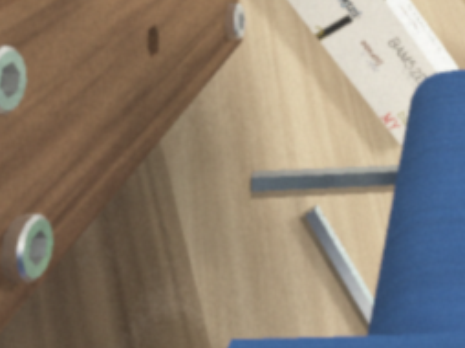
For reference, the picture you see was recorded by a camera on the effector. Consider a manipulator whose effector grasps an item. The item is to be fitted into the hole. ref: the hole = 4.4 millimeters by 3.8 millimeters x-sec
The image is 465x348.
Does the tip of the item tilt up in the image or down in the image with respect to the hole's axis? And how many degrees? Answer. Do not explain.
Down, 1°

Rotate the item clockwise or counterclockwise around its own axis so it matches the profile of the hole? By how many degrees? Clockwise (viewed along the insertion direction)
Unclear from this view: probably between 21° clockwise and 10° counterclockwise. I'd look again from closer, or from another side.

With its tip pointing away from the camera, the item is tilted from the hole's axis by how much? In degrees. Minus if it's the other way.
-8

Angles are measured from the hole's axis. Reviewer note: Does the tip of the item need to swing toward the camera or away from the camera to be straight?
The tip needs to swing 8° away from the camera.

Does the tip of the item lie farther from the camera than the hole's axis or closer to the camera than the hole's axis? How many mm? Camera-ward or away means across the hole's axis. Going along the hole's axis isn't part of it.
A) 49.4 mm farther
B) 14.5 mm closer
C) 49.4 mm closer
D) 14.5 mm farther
D

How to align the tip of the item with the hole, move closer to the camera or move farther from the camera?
Closer

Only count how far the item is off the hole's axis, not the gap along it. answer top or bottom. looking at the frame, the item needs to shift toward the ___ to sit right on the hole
top
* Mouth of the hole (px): (153, 41)
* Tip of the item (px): (251, 184)
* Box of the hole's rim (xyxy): [147, 26, 159, 56]
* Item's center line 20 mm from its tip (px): (389, 178)
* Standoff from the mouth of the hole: 9.5 mm
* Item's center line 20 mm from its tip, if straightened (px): (388, 182)
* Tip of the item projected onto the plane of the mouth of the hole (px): (186, 186)
